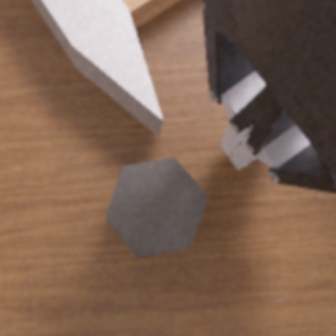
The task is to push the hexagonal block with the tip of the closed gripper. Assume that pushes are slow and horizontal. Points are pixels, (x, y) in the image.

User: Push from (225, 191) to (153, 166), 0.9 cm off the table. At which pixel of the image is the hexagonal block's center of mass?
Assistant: (155, 209)

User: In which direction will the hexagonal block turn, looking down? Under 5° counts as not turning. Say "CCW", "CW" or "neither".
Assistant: CCW
